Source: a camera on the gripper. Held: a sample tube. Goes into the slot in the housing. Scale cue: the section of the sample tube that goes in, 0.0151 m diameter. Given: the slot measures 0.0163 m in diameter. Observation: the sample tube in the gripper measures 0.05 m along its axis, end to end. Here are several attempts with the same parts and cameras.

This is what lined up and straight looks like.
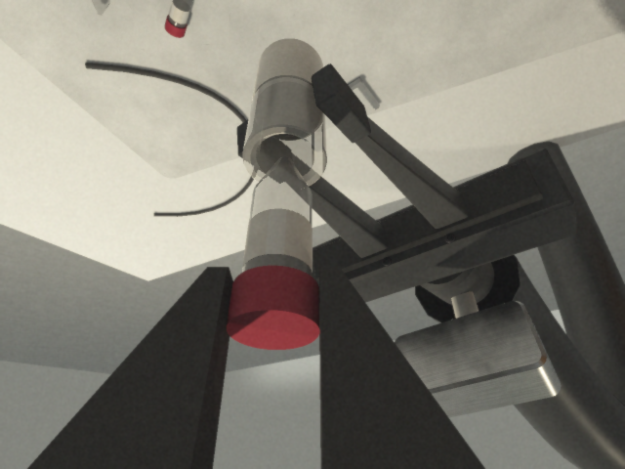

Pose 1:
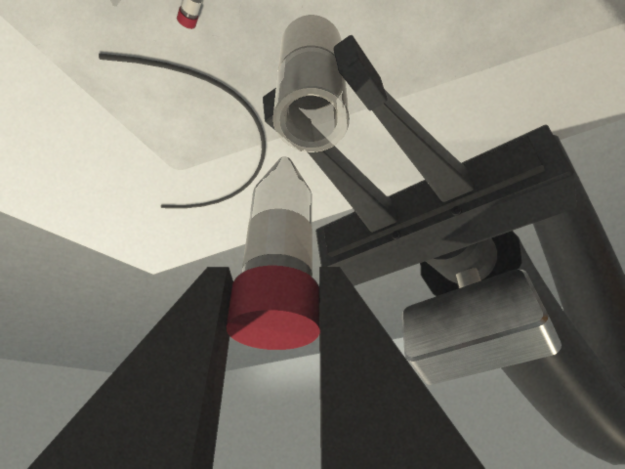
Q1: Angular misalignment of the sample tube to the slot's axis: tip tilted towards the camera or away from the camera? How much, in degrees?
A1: 0°
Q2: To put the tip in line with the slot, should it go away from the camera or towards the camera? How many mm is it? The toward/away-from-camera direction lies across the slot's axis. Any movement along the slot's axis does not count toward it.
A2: 0.7 mm towards
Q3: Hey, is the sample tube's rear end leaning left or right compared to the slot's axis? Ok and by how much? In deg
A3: 0°
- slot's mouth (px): (311, 122)

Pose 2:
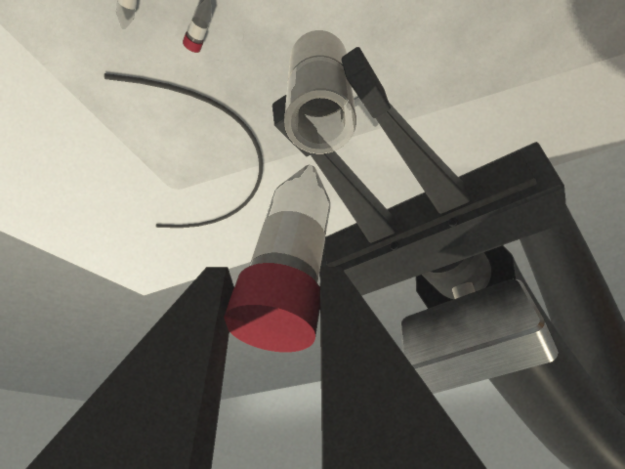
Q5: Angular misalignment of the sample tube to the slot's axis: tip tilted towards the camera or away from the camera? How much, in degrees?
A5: 0°
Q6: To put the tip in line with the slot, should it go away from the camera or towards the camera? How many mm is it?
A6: 0.2 mm towards
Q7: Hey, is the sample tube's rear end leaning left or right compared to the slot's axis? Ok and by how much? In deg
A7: 9° left
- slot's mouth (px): (320, 124)

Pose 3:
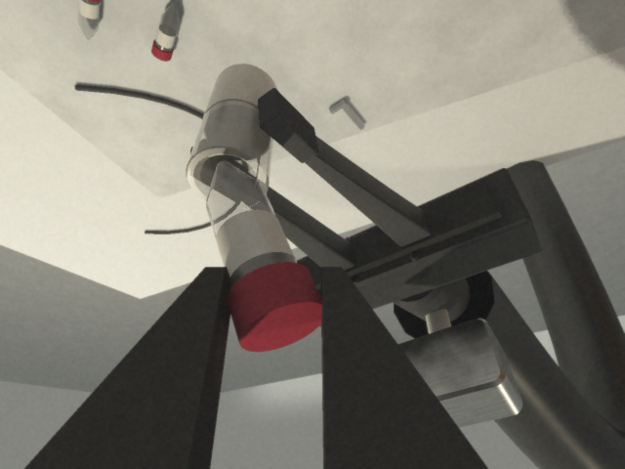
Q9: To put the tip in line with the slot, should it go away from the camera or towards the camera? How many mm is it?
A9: 5.8 mm away
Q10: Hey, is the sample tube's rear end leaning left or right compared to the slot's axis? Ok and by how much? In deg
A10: 22° right
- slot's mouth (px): (227, 181)
